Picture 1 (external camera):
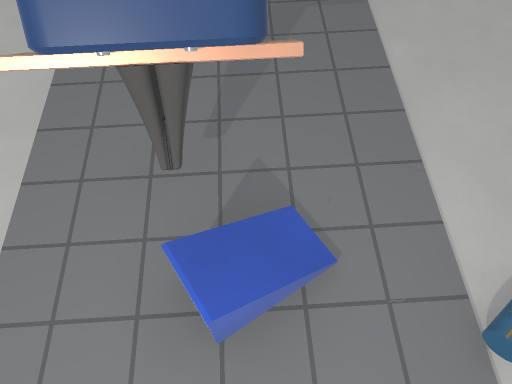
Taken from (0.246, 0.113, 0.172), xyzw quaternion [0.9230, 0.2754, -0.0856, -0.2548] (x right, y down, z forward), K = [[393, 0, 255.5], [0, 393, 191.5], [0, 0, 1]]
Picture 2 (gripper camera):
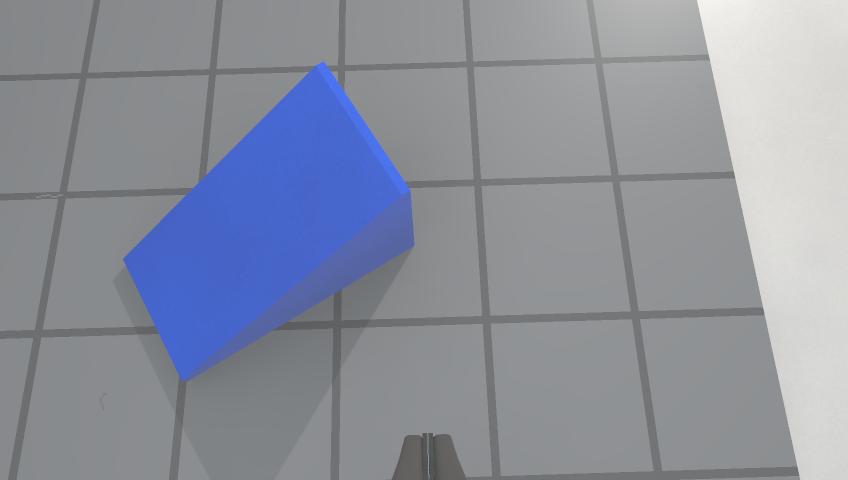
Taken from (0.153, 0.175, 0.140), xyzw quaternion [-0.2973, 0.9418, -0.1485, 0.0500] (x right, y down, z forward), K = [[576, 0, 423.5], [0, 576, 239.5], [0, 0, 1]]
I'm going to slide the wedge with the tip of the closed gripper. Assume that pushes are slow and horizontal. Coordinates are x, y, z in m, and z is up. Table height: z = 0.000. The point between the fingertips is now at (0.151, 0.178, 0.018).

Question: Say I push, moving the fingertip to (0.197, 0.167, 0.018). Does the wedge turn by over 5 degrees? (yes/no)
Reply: yes

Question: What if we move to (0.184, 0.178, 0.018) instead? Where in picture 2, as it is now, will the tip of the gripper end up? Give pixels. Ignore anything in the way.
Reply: (298, 351)

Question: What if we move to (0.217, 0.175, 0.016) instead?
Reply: (194, 256)

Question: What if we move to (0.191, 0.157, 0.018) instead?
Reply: (336, 255)

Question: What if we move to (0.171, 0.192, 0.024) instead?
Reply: (300, 443)
